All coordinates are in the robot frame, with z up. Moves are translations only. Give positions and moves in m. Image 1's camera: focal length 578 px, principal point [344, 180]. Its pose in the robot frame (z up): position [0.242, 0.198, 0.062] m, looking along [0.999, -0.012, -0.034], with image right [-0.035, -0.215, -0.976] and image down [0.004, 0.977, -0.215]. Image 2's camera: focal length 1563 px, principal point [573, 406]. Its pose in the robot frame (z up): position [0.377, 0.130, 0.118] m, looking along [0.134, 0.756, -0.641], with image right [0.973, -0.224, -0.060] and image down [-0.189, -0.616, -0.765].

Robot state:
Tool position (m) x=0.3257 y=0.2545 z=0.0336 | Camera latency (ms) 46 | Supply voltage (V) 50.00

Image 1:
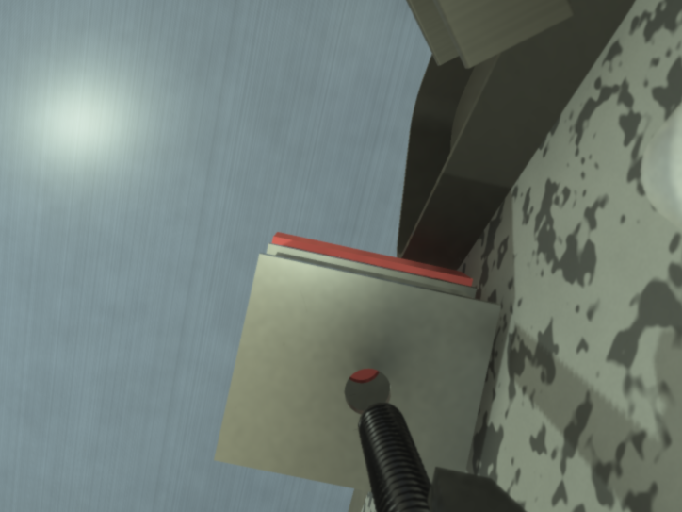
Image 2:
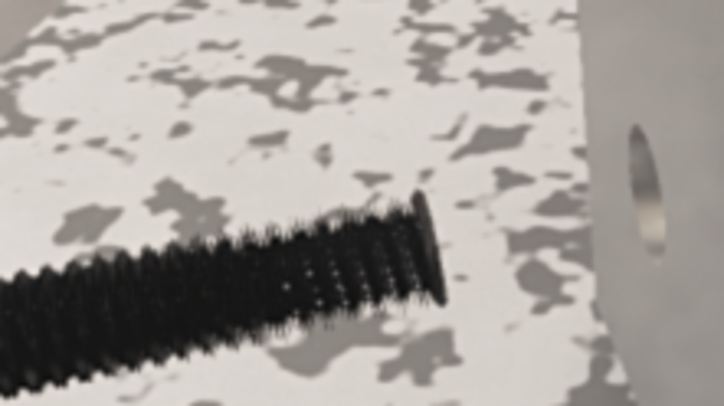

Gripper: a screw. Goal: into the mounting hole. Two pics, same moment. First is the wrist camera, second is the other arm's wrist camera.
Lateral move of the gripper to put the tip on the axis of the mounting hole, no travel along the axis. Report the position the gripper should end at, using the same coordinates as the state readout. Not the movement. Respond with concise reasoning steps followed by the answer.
Now at x=0.3257 y=0.2545 z=0.0336
Move by x=0.0000 y=-0.0002 z=0.0019
x: 0.3257 + 0.0000 = 0.3257
y: 0.2545 - 0.0002 = 0.2543
z: 0.0336 + 0.0019 = 0.0355
Answer: x=0.3257 y=0.2543 z=0.0355
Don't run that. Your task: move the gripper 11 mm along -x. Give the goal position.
x=0.3147 y=0.2545 z=0.0336
